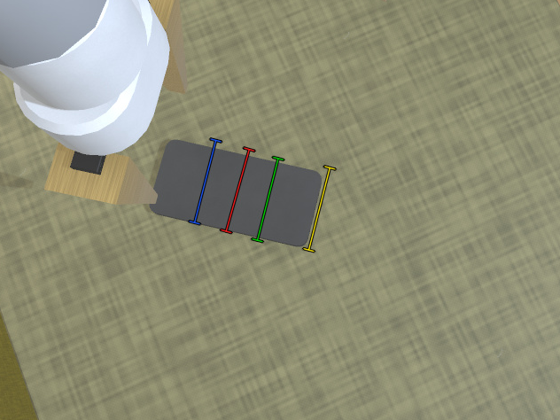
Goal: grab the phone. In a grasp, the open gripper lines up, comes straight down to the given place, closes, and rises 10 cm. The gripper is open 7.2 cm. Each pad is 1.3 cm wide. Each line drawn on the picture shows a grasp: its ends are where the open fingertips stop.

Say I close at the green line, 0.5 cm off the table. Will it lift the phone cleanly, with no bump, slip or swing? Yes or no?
Yes
